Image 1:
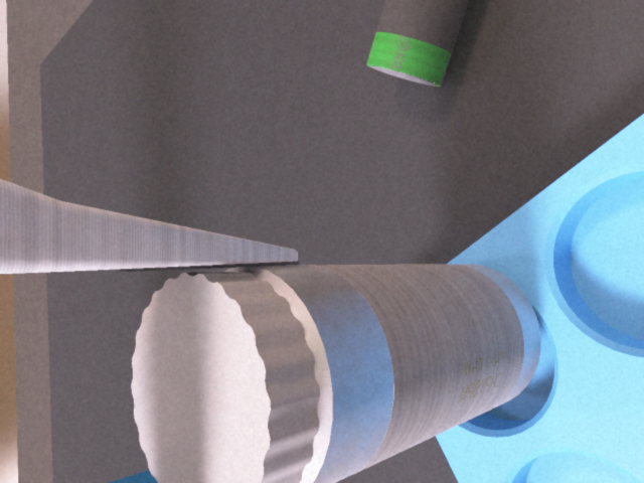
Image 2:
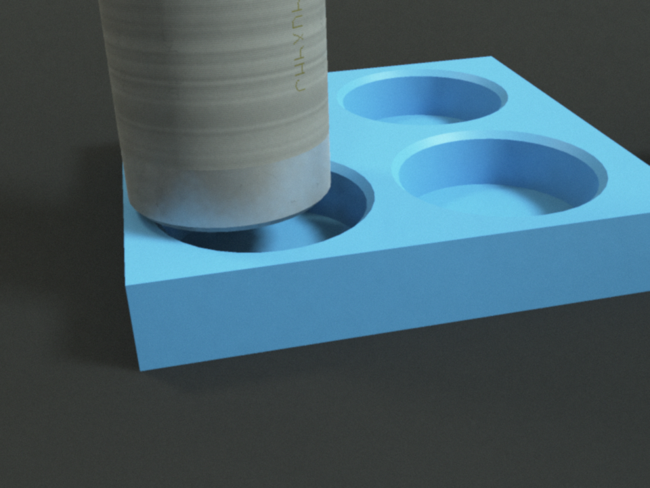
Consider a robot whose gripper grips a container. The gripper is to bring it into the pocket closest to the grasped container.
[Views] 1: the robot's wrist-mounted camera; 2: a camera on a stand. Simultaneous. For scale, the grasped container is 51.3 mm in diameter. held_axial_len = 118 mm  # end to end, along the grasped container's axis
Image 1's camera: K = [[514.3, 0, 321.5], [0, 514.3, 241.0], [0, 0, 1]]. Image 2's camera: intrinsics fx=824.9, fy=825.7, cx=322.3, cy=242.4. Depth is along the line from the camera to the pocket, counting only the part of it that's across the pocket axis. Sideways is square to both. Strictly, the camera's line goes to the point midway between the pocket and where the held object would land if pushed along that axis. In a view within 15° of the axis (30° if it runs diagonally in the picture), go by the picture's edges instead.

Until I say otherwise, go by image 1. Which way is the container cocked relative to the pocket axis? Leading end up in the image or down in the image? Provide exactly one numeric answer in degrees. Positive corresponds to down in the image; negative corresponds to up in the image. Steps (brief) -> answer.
Leading end at (471, 333)
50 mm back along its center line: (391, 351)
If it were straight, that would be at (385, 353)
The difference has a component of 0.5 px up in the image
At about 3.47 px/mm, that's 0.5 / 3.47 = 0.1 mm
Its back end leans asin(0.1 / 50) = 0° that way
Final answer: 0
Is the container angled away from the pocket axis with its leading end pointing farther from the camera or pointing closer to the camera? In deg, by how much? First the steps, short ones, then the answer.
If it were straight, the container would be seen about 31° from end-on
It's seen about 28° from end-on
Its back end leans 31 - 28 = 3° closer to the camera, so its leading end points farther from the camera
Final answer: farther, 3°
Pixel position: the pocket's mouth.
(478, 356)
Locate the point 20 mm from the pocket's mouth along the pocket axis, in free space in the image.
(448, 365)
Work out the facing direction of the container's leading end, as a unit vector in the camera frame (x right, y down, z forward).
[0.68, 0.03, 0.73]
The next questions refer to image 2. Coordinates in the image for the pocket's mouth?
(263, 197)
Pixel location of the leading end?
(231, 192)
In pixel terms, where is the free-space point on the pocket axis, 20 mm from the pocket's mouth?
(257, 123)
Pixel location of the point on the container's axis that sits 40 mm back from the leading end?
(216, 34)
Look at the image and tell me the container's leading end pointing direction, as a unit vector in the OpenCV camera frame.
[0.03, 0.90, 0.44]
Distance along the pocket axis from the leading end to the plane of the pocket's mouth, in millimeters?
1.3 mm
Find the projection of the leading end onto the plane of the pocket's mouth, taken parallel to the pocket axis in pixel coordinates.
(231, 196)
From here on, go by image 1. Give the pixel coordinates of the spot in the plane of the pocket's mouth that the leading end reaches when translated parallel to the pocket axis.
(473, 333)
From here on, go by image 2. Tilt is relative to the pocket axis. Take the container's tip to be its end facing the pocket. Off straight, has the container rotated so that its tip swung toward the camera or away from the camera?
Toward the camera
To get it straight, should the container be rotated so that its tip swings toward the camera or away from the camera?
Away from the camera
